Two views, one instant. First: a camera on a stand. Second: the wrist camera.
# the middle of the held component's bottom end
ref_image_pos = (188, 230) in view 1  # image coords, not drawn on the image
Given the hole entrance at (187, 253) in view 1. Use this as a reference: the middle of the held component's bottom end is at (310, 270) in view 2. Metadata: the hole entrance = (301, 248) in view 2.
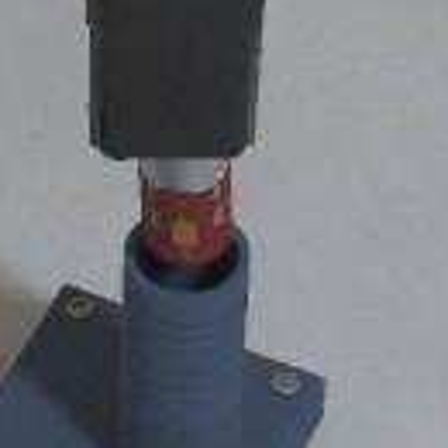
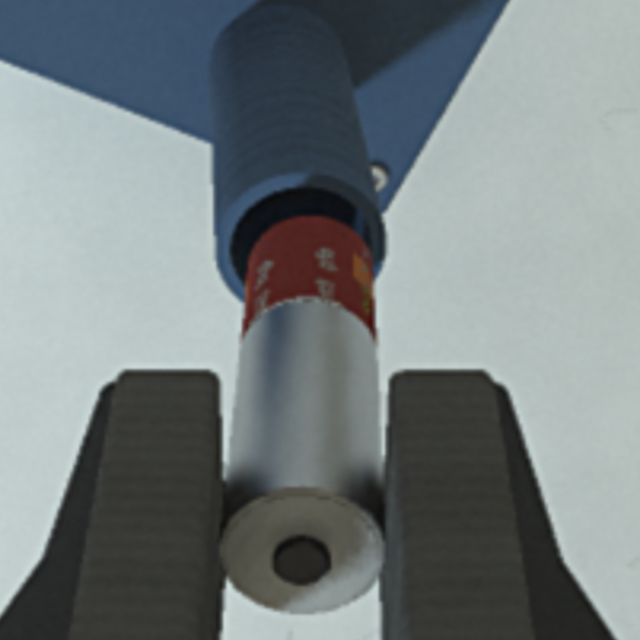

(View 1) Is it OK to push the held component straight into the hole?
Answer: Not yet. Tilt the held component's rear end 4° to the right and 5° further from the camera, pivoting on its tip. Then push it straight in.
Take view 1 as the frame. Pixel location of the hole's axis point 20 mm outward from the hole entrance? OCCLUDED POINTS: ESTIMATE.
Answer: (190, 166)
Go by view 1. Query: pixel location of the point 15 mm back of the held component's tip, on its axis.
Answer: (184, 170)
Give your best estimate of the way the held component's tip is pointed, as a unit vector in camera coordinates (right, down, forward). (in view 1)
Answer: [0.04, 0.45, 0.89]
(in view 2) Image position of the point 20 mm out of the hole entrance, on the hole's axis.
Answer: (313, 349)
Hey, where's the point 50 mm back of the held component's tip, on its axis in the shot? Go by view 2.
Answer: (301, 555)
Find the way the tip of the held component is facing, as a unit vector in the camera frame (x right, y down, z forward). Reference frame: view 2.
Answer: [0.10, -0.44, 0.89]
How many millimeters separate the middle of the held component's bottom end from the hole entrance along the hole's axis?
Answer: 4.6 mm
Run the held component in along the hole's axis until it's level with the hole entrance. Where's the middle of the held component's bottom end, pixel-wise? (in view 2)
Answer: (307, 249)
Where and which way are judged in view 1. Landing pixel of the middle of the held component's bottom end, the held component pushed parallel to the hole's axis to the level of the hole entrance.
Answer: (187, 249)
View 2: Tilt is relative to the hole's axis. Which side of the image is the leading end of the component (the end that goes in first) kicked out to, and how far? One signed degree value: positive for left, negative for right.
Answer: -4°
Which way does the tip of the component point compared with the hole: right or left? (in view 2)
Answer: Right
